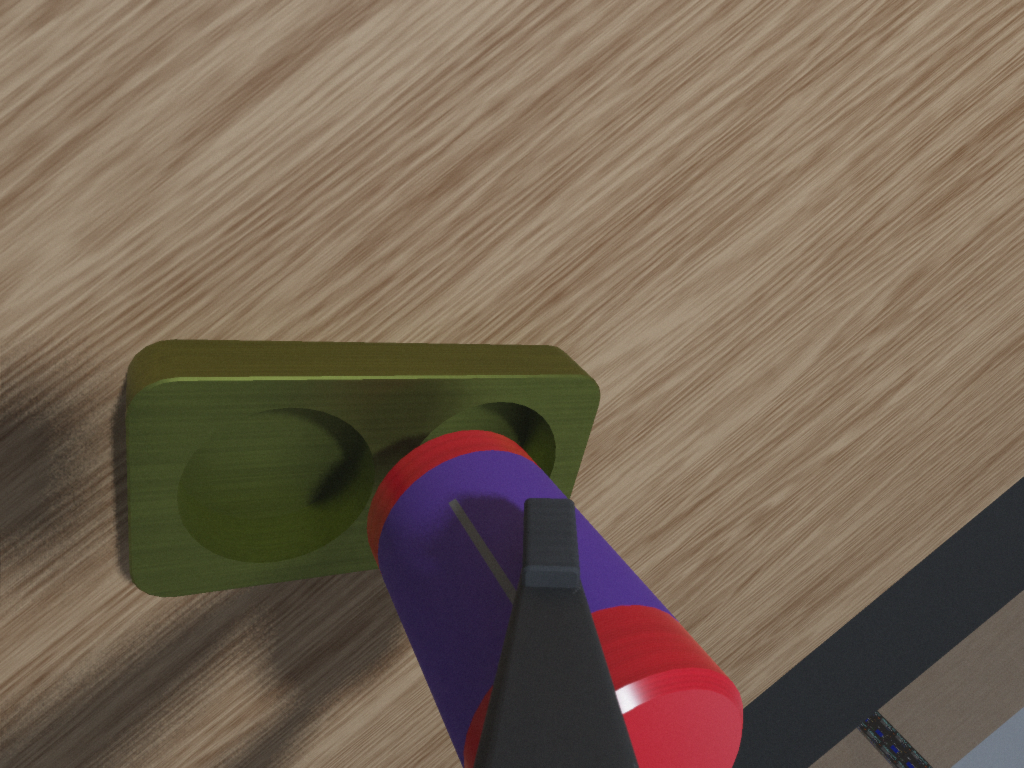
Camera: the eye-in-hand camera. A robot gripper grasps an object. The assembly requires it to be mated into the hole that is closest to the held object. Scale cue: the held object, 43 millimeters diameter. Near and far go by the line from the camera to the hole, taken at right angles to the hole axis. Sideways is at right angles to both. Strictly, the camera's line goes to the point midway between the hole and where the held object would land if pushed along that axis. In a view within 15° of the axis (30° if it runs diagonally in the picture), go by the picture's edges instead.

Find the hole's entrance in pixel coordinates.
(482,473)
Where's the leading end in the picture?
(453,506)
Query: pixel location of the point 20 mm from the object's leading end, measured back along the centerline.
(485,556)
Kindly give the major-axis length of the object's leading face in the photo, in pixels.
165
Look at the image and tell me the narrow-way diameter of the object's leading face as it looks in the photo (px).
125
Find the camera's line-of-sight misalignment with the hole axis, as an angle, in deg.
43.8
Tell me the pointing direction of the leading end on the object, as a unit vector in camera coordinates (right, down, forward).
[-0.42, -0.40, 0.82]
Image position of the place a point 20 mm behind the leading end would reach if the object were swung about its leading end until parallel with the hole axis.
(485,562)
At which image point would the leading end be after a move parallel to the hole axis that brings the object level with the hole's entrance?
(430,465)
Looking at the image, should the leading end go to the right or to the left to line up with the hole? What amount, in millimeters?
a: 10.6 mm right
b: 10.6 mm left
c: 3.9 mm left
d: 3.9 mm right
a
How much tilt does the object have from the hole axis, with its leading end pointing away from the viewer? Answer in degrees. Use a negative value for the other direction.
4.8
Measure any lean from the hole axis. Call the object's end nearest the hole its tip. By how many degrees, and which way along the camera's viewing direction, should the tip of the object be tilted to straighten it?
4.8° toward the camera
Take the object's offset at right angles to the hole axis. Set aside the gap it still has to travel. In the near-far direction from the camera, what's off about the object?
It's too near the camera.
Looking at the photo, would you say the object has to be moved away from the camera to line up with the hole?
Yes
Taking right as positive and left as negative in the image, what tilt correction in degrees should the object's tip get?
2.1°
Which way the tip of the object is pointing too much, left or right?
It points too much to the left.
